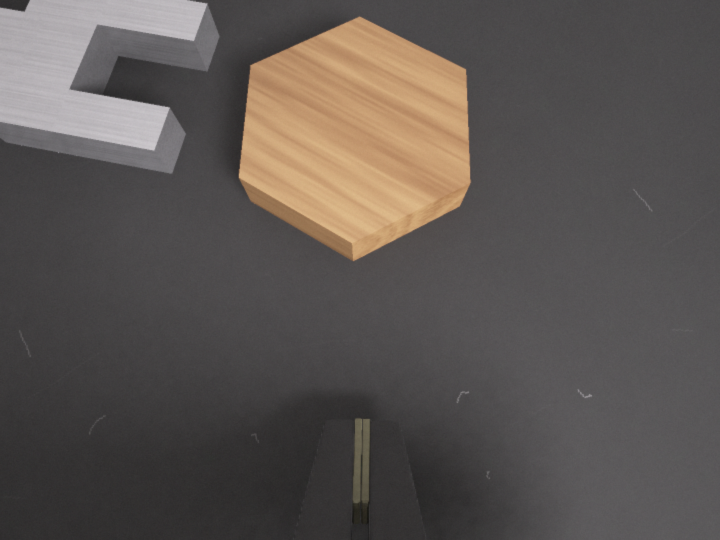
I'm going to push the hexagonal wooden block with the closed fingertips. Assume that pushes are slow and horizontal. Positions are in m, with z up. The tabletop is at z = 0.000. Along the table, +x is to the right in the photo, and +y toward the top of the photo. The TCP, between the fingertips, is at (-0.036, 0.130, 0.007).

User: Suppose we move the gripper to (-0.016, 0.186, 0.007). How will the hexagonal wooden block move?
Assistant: It slides, and turns counterclockwise by about 20° (seen from above).
